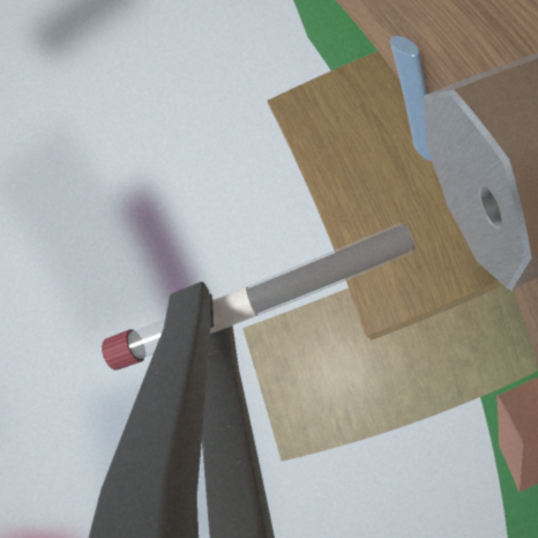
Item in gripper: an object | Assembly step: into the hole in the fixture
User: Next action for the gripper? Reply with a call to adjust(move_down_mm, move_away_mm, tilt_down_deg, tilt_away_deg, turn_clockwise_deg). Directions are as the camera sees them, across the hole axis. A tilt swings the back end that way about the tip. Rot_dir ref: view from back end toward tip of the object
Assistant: adjust(1.5, -1.2, 0, 5, 0)
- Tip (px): (408, 236)
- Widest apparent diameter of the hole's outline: 43 px
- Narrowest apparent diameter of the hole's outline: 15 px
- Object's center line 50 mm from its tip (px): (254, 300)
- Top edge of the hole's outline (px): (481, 187)
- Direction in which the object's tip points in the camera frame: [0.88, -0.37, -0.28]
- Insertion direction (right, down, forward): [0.86, -0.37, -0.37]
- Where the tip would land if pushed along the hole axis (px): (486, 202)
